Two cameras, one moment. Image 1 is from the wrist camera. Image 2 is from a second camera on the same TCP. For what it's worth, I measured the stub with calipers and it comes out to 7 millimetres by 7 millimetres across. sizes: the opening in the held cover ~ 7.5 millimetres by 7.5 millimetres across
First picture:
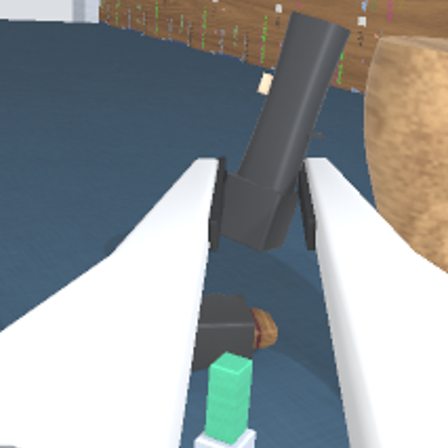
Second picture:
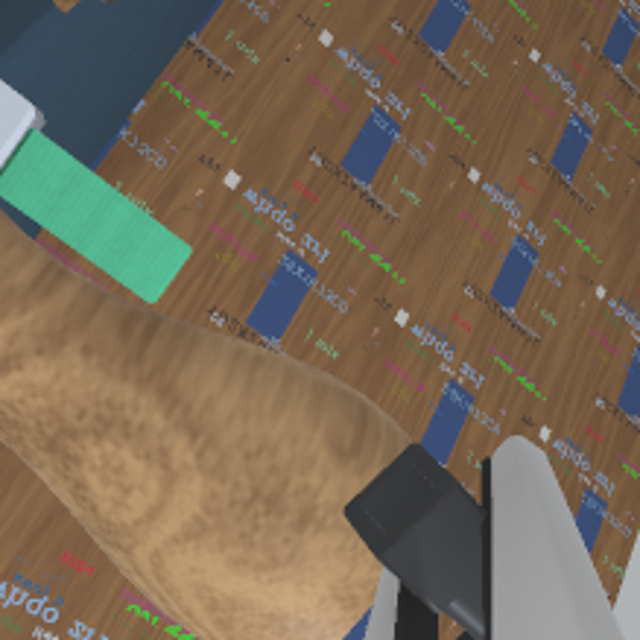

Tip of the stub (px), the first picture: [231, 361]
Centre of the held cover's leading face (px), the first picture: [246, 238]
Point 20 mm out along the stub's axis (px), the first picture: [238, 277]
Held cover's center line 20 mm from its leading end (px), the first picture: [279, 142]
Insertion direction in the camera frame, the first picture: [-0.09, 0.96, 0.28]
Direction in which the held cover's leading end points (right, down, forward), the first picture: [-0.32, 0.94, 0.14]
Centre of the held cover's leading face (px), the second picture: [396, 496]
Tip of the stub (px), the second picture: [172, 275]
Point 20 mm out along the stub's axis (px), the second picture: [322, 386]
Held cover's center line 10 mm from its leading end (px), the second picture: [445, 547]
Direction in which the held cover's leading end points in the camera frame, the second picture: [-0.57, -0.59, -0.57]
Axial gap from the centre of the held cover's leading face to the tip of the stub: 32.1 mm
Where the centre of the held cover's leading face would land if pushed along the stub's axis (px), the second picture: [147, 319]
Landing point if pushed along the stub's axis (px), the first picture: [234, 383]

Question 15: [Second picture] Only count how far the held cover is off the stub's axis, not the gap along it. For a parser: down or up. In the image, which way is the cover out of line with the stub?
down

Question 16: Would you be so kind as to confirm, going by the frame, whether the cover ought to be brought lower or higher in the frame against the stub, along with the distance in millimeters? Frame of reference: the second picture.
Higher, 5.0 mm

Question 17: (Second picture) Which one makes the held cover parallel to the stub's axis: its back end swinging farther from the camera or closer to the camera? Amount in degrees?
13° closer

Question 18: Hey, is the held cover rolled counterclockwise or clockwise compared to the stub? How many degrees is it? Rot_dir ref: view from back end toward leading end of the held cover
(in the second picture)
1° counterclockwise

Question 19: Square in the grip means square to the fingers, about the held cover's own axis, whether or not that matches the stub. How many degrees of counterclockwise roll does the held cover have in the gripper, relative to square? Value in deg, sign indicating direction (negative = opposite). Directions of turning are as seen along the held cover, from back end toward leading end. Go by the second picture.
-23

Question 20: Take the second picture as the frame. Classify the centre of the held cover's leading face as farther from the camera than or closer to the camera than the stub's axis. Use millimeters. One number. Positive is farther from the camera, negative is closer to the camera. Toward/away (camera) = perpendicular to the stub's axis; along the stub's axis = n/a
-7.3

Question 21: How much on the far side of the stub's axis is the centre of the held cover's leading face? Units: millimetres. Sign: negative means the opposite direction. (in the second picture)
-7.3

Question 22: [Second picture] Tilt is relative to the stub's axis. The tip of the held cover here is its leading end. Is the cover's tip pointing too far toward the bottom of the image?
No

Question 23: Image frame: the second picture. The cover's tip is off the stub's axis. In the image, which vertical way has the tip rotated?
Up

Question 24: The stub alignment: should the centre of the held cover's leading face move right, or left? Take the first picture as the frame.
Left

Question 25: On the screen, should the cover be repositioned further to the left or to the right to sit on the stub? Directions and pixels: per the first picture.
It should be repositioned further to the left.

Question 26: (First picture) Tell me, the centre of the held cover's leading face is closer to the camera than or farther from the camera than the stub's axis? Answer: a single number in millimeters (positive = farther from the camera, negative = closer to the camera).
-8.8

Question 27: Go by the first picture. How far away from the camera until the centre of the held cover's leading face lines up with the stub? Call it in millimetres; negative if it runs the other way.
+8.8
